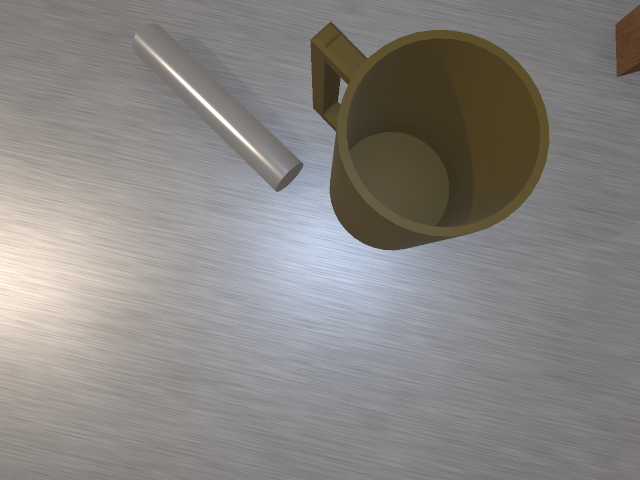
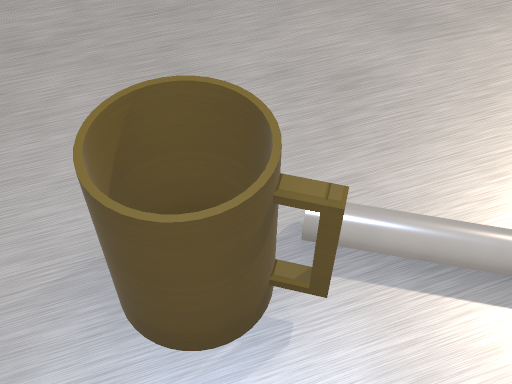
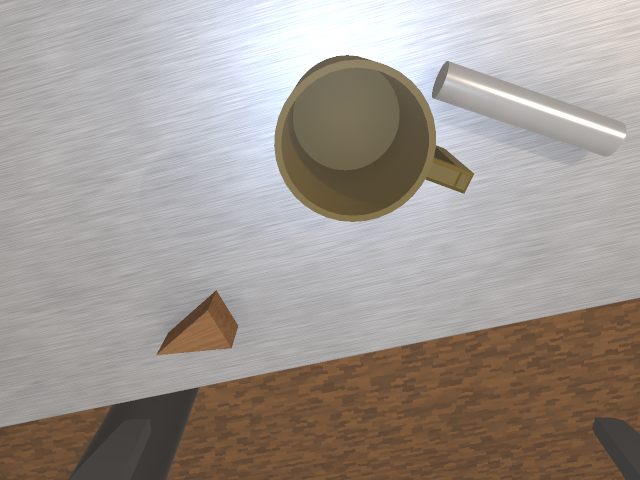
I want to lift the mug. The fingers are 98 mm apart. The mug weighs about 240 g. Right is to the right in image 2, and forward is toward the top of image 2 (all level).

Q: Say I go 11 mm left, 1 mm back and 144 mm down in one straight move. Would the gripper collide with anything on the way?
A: No
